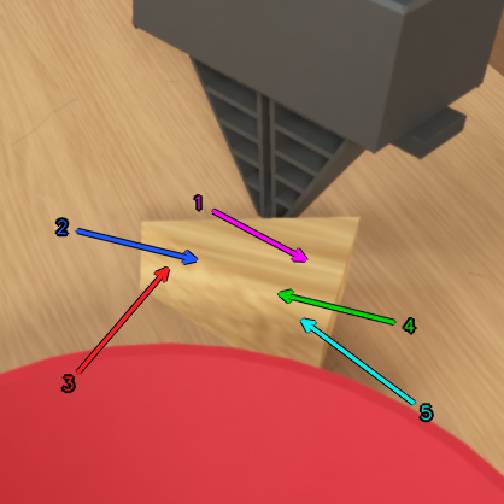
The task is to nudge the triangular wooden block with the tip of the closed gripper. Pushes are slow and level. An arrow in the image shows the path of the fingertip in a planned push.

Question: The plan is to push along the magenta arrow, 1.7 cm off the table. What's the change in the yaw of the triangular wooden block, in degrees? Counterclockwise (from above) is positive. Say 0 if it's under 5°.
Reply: -24
